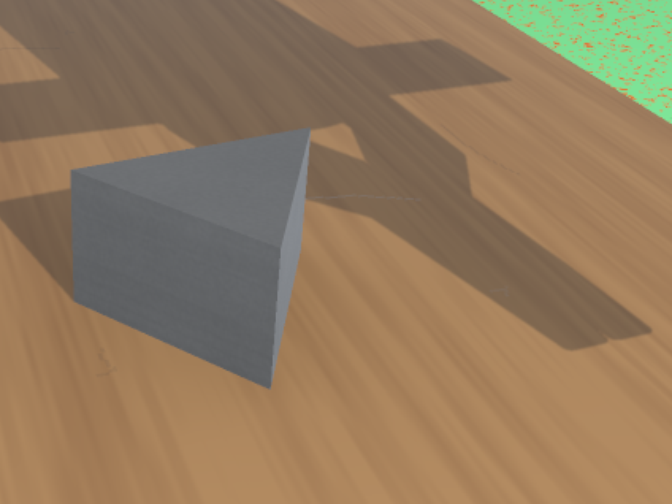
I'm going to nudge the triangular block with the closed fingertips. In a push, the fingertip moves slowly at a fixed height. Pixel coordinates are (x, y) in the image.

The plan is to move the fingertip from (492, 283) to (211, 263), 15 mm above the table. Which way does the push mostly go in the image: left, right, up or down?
left

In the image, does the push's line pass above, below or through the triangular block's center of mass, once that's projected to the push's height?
Below it

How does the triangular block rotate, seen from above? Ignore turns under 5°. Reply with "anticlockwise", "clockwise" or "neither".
clockwise
